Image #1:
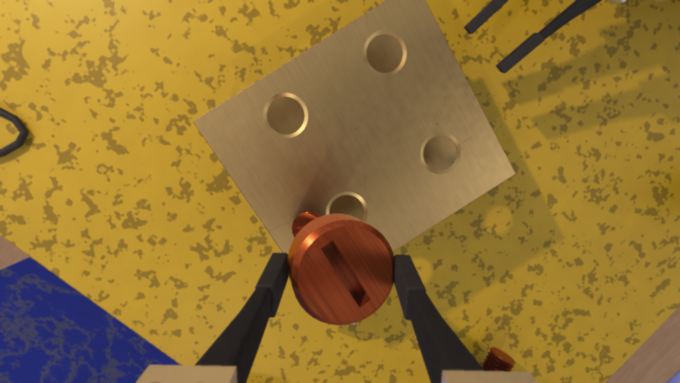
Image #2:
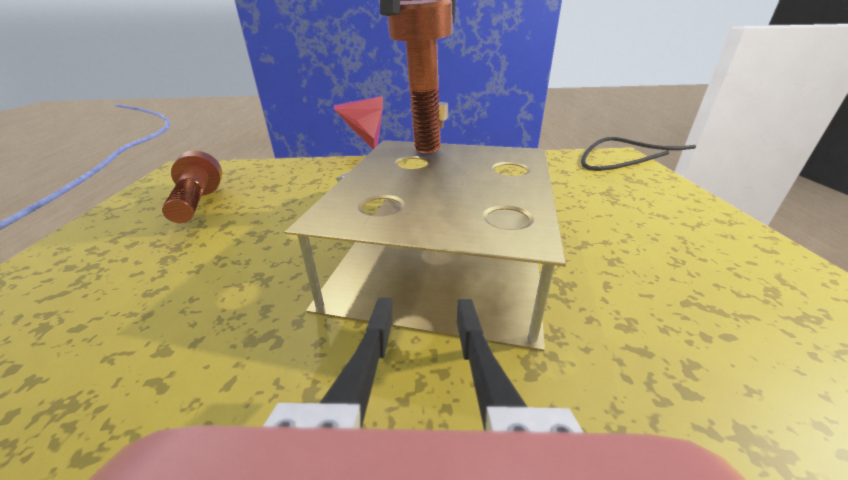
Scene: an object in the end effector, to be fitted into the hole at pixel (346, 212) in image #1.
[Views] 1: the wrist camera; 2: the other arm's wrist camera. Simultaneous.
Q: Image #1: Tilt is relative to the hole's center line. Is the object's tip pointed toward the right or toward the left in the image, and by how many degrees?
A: Toward the left, 7.1°

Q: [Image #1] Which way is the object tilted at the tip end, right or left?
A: Left

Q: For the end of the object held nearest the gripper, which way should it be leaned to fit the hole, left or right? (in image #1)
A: left

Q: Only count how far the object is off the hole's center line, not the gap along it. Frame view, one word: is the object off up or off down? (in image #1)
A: down

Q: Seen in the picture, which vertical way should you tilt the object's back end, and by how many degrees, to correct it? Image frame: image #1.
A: Down, 3.4°

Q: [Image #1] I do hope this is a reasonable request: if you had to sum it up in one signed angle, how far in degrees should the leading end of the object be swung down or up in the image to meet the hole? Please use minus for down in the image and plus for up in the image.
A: +3.4°

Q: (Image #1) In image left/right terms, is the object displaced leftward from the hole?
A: Yes
